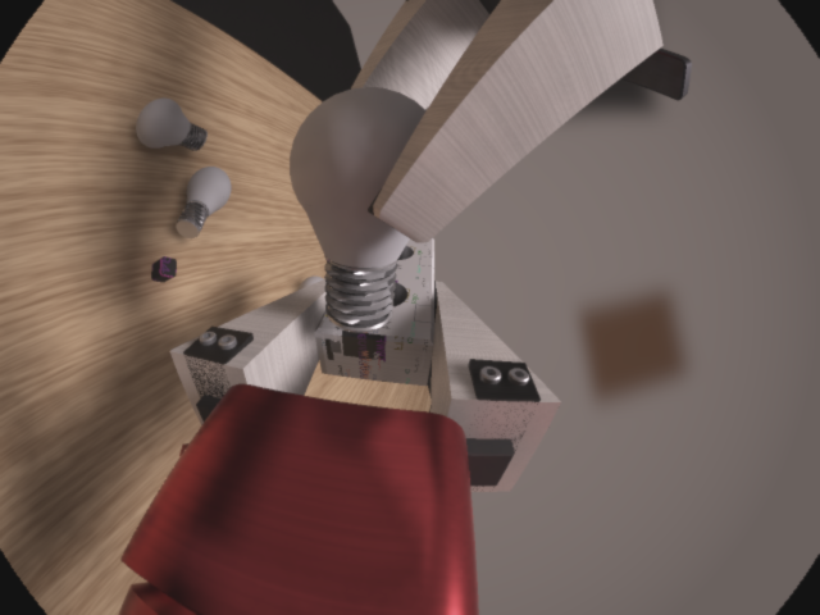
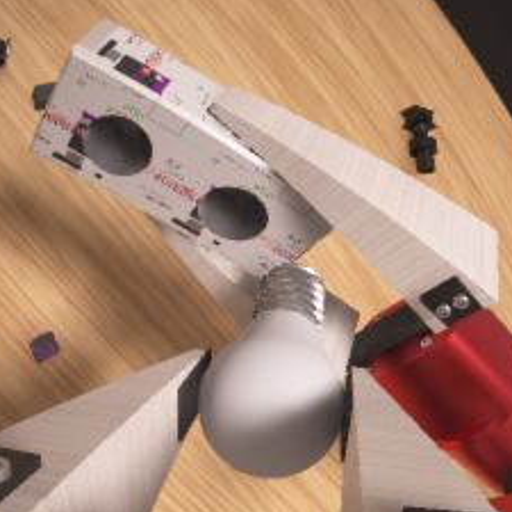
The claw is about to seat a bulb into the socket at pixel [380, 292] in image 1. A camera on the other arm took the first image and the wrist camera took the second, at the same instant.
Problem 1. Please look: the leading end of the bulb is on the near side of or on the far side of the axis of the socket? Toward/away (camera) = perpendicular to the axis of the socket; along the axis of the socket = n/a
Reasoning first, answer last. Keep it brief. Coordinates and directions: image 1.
Image 1: leading end at [358, 313], socket at [380, 292]
Image 2: leading end at [294, 285], socket at [232, 214]
Let g be the gap along the axis, d the offset away from image 1's camera, and s the offset to the right in image 1
s ≈ -9.6 mm
In image 1 it looks -8.1 mm out along the axis: 0.84 g + 0.54 d + 0.02 s = -8.1
In image 2 it looks 31.1 mm across the axis (right is positive): -0.99 d + 0.16 s = 31.1
Solving: g = 11.8 mm, d = -33.0 mm
Answer: Near side
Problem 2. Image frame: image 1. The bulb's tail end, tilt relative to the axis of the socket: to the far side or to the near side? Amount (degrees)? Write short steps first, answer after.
If it were straight, the bulb would be seen about 53° from end-on
It's seen about 55° from end-on
Its tail end leans 55 - 53 = 2° to the far side, so its leading end points to the near side
Answer: Far side, 2 degrees
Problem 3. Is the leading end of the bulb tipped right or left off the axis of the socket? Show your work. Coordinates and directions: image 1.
Leading end at [358, 313]
50 mm back along its center line: [366, 181]
If it were straight, that would be at [357, 181]
The difference has a component of 9.0 px right
At about 3.24 px/mm, that's 9.0 / 3.24 = 2.8 mm
Its tail end leans asin(2.8 / 50) = 3° that way, so its leading end points left
Answer: Left
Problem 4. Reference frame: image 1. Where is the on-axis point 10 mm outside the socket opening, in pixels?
[381, 275]
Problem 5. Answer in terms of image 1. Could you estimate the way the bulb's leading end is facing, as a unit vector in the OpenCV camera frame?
[-0.13, 0.83, 0.54]
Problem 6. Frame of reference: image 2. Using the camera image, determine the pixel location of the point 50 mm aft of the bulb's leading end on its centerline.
[274, 390]
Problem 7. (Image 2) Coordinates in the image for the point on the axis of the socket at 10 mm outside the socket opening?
[227, 232]
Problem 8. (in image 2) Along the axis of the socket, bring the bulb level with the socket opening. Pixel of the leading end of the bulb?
[298, 264]
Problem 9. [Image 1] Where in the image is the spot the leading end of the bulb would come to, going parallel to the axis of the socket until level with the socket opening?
[359, 336]
